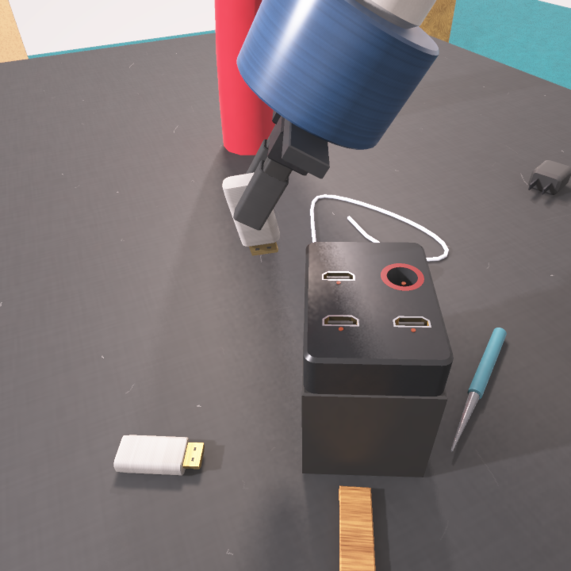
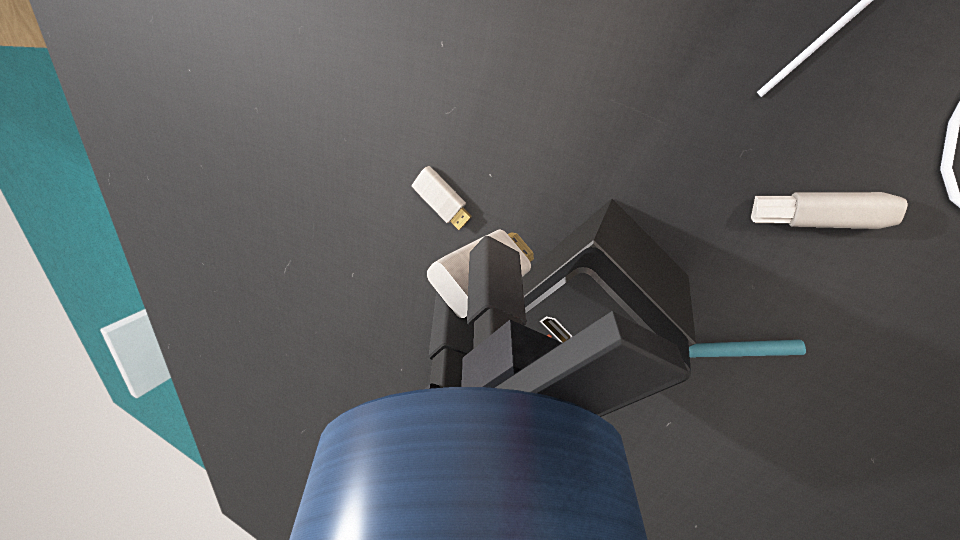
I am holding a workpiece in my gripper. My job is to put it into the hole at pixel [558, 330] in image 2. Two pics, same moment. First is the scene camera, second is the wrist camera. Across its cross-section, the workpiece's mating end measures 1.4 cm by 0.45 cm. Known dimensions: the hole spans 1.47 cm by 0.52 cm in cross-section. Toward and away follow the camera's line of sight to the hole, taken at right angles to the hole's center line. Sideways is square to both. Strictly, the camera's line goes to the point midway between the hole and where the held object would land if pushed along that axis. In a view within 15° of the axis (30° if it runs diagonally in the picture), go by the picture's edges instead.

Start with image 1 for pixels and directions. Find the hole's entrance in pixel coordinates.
(338, 275)

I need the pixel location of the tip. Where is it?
(265, 251)

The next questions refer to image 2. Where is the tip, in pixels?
(522, 245)

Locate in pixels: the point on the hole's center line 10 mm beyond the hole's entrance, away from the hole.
(552, 344)

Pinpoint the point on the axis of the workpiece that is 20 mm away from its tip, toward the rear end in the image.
(494, 262)

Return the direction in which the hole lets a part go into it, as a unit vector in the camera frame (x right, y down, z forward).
[0.41, -0.43, 0.81]

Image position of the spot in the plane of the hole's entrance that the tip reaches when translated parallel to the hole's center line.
(523, 244)

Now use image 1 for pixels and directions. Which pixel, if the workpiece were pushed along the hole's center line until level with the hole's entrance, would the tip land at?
(265, 253)

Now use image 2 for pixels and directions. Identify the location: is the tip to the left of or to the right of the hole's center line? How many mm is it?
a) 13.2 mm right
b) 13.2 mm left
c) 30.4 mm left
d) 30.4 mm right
c

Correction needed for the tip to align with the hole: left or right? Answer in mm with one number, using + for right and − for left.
+30.4

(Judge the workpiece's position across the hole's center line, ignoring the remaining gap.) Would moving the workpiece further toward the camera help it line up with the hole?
No

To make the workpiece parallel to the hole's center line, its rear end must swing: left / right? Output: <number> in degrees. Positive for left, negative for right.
-11.5

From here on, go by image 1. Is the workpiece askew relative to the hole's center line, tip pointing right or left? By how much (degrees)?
10.2° right

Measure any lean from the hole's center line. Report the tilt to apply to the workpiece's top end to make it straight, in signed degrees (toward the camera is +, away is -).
-5.8°

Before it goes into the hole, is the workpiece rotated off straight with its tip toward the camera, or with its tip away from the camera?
It's rotated with its tip away from the camera.
